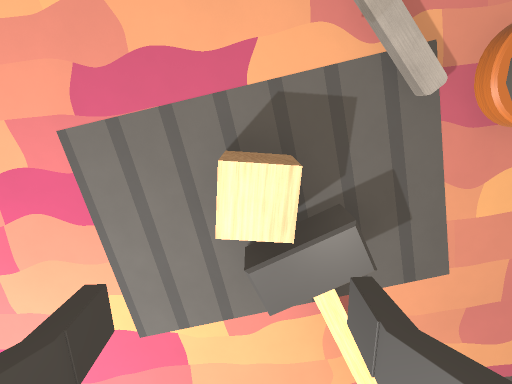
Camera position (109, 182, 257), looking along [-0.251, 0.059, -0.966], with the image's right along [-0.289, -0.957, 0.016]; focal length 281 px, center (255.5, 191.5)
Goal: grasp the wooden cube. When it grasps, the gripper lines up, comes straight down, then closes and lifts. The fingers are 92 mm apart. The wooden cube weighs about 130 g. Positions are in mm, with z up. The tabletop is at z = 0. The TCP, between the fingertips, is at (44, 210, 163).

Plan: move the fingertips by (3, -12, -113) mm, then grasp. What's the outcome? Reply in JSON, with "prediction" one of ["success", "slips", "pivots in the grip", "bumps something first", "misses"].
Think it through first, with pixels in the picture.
Open fingertips: (194, 203) and (313, 200)
Their height above the table: 49 mm
Way in: clear.
The fingers overlap it by 10 mm from their tips.
Width at the pads: 61 mm
Once gripped, the pads press on it about 5° from head-on.
Weight: about 130 g
Center of mass: (256, 192), 2 mm horizontally from the middle of where it's gripped
The pads can hold that.
Answer: {"prediction": "success"}

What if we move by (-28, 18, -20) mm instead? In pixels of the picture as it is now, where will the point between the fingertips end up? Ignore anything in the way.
(214, 334)

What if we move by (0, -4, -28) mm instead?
(241, 264)

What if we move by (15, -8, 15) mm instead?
(237, 288)

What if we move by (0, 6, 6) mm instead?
(214, 319)
